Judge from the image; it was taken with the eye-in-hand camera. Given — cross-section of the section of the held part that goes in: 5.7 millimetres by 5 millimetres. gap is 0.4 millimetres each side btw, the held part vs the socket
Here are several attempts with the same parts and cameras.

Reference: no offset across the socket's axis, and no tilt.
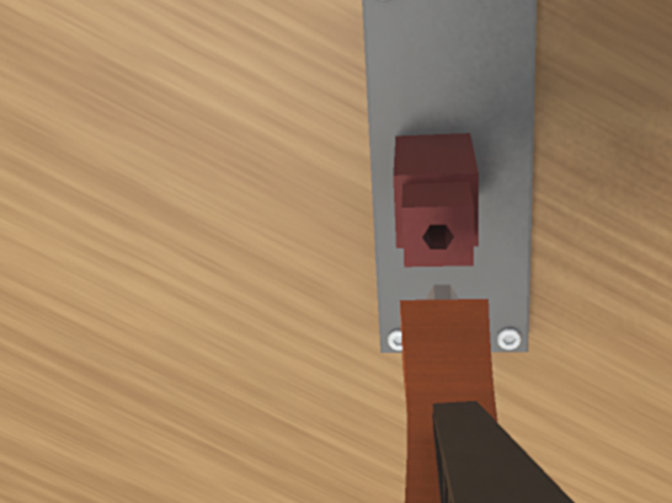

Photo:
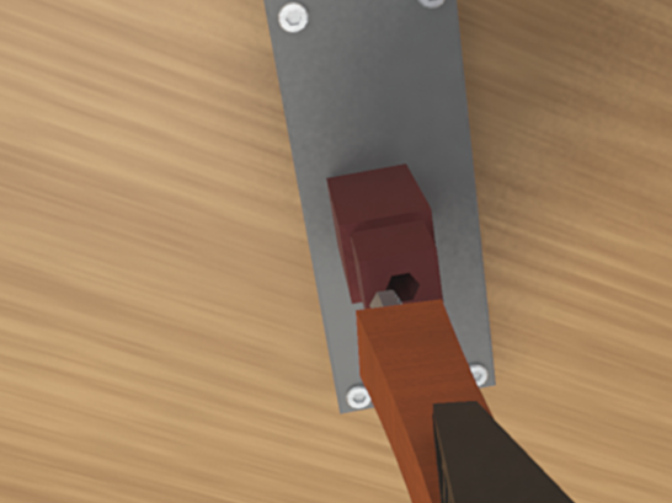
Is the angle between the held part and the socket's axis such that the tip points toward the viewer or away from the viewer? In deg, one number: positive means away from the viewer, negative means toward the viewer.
-1

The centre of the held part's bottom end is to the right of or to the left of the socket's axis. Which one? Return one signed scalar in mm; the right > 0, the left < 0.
-3.9
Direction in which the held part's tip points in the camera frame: [-0.13, -0.36, 0.92]

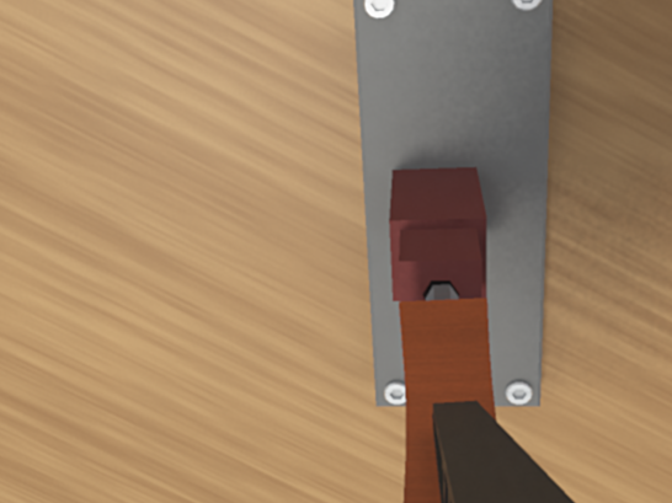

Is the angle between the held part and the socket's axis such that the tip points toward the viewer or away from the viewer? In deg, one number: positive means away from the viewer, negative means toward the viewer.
0

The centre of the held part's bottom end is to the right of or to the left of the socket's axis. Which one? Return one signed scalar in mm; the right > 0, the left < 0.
0.2

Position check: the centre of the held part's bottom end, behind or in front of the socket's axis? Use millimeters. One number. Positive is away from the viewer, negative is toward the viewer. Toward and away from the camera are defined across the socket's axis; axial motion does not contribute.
0.3
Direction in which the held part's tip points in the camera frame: [0.10, -0.38, 0.92]
